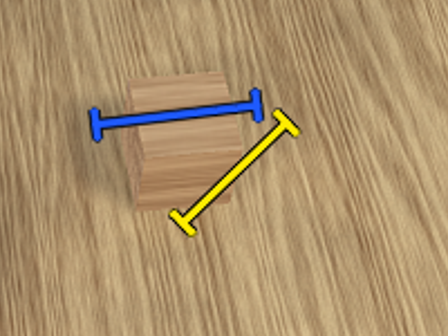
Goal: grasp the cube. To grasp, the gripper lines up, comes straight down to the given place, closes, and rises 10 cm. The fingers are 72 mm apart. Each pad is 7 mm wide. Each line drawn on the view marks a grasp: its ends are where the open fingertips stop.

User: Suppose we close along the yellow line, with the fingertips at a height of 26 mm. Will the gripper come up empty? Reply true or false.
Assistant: true
